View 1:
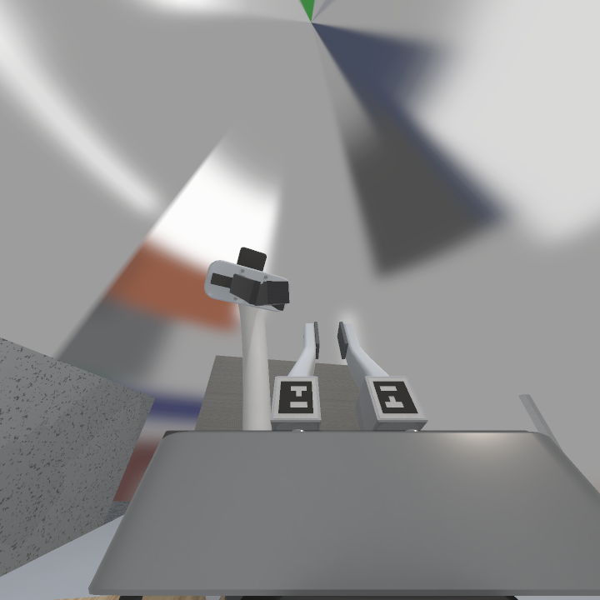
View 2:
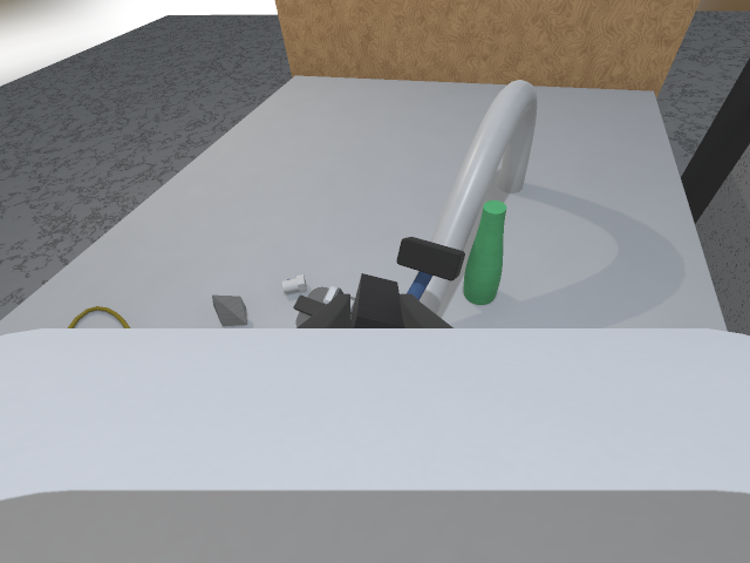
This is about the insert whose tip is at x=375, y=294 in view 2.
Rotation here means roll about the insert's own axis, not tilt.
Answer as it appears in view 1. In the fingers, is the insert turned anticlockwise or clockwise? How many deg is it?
Anticlockwise, 14.4°
